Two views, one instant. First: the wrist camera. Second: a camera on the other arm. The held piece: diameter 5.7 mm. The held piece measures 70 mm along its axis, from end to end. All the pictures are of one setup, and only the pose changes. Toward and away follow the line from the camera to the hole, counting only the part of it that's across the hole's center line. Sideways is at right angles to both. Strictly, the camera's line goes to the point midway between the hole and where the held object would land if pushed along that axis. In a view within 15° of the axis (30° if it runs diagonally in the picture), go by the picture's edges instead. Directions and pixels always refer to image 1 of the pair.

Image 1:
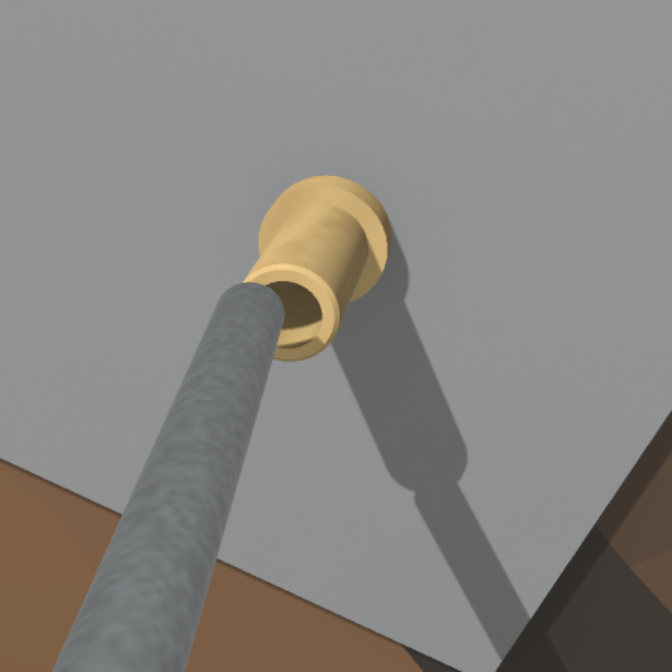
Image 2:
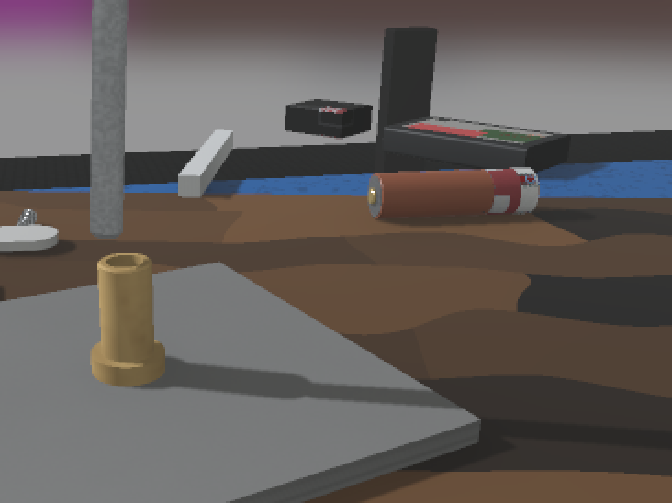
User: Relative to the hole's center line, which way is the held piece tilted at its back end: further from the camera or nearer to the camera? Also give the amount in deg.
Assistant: 4° nearer
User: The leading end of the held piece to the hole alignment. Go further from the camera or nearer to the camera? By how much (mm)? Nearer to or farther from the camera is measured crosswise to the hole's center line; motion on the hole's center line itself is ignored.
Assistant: 1.3 mm further

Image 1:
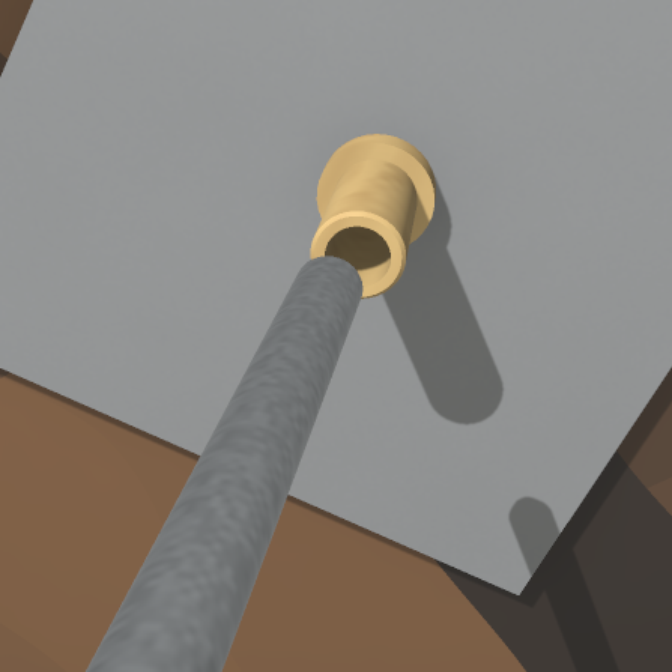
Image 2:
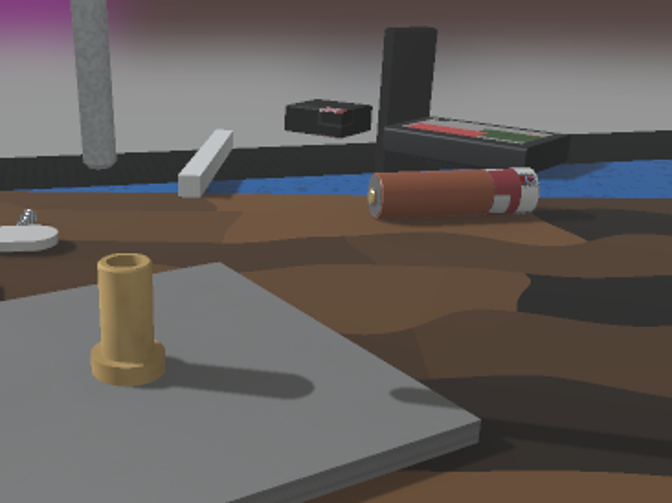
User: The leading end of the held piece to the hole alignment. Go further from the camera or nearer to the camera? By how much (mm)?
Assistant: 4.2 mm further
